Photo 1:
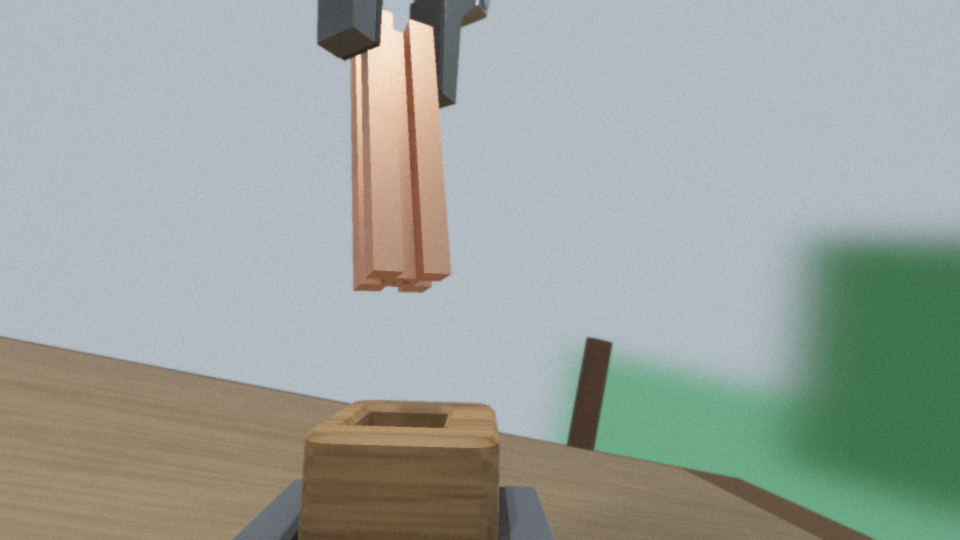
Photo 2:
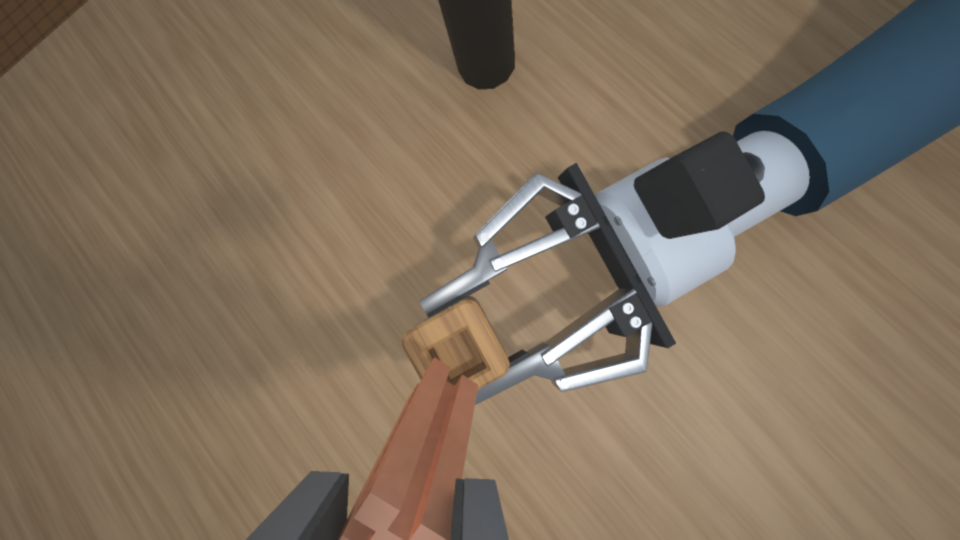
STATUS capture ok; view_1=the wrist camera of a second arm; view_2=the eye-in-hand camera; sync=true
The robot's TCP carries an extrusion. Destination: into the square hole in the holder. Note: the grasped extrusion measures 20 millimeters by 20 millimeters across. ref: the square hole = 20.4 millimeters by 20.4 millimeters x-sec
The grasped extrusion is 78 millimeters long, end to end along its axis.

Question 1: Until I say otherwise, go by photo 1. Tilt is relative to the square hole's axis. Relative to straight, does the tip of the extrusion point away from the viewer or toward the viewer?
toward
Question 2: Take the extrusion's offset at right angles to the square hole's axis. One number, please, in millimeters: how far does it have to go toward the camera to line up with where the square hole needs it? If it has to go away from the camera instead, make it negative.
+6.9 mm
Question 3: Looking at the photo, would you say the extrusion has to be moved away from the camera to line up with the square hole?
No
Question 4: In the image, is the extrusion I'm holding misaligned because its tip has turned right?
Yes
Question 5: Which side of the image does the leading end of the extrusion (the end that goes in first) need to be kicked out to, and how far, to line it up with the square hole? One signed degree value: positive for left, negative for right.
5°
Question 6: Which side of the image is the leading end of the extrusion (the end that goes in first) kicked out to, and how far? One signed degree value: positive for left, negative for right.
-5°
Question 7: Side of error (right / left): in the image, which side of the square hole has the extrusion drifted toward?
Left
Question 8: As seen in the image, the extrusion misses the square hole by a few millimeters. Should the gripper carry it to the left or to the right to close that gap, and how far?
To the right, 2.0 mm
